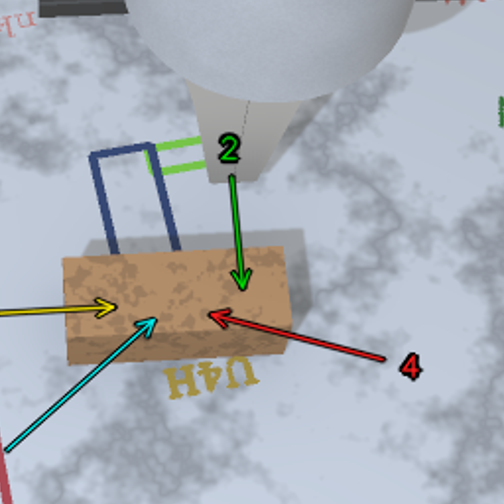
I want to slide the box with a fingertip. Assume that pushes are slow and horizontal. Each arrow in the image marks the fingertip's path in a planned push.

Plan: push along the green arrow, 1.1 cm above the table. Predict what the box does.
It slides, and turns clockwise by about 15° (seen from above).
